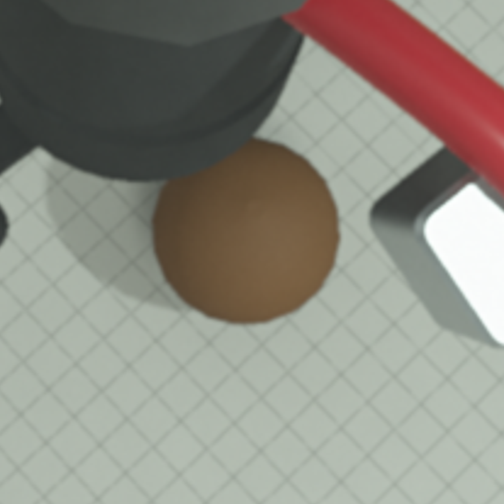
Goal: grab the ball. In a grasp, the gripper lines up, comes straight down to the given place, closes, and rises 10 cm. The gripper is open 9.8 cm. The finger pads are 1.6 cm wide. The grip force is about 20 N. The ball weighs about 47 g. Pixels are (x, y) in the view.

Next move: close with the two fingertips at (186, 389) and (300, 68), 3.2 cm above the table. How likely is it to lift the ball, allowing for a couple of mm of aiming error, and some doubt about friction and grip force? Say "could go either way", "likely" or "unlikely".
likely
